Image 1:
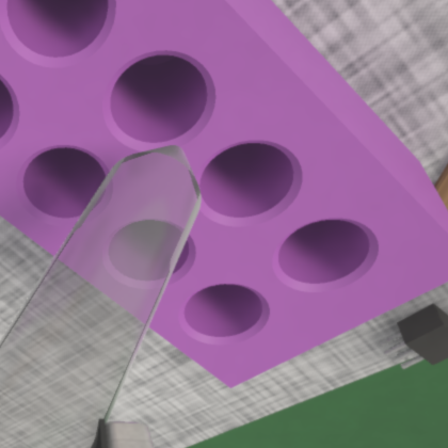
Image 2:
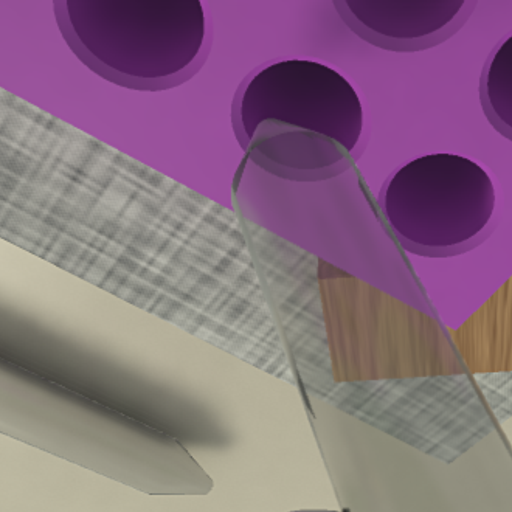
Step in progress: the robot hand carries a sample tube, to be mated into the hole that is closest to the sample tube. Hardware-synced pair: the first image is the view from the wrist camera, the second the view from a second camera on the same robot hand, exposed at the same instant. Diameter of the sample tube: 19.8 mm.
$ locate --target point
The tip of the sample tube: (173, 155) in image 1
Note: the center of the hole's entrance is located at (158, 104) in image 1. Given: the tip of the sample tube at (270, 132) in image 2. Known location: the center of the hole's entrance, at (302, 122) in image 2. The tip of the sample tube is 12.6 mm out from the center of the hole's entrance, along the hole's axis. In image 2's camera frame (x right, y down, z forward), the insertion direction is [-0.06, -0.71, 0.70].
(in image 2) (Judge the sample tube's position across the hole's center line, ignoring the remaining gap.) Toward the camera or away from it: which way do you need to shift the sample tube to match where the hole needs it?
Away

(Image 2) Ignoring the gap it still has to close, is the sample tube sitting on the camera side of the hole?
Yes

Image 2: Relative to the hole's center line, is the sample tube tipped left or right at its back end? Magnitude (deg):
Right, 16°

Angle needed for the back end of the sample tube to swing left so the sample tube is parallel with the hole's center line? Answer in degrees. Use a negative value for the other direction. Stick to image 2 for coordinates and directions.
16
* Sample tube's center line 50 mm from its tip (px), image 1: (99, 291)
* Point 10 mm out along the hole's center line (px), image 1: (159, 126)
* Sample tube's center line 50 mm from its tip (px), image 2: (356, 324)
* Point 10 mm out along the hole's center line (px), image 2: (299, 151)
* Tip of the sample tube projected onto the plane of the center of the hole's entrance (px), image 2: (275, 95)
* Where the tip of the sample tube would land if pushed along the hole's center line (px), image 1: (171, 126)

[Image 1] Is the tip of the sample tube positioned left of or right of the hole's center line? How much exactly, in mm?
Right, 3 mm

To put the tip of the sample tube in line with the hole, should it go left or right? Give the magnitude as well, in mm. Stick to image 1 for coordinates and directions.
Left, 3 mm
